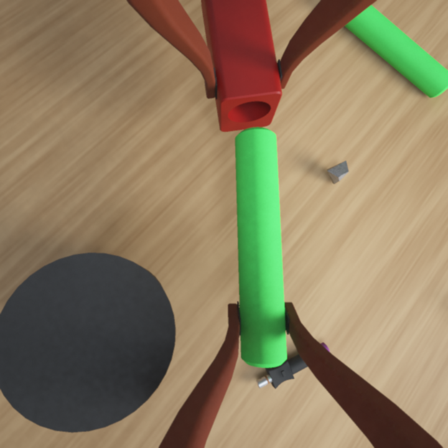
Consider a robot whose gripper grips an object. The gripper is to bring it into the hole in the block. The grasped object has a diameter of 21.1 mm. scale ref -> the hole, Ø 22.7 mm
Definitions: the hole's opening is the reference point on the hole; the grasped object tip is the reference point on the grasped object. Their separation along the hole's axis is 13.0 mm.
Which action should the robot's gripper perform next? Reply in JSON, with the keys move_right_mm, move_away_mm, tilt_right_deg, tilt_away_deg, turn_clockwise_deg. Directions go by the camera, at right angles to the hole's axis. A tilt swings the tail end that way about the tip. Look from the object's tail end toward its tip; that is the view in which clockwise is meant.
{"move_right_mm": -1.2, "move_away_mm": 1.5, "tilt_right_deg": 7, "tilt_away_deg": 4, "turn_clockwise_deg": 0}
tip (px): (255, 134)
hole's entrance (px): (249, 112)
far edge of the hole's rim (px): (250, 121)
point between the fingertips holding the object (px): (259, 308)
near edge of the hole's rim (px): (247, 102)
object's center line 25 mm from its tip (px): (257, 181)
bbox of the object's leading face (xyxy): [238, 127, 272, 141]
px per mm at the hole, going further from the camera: 0.9
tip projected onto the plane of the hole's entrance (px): (251, 110)
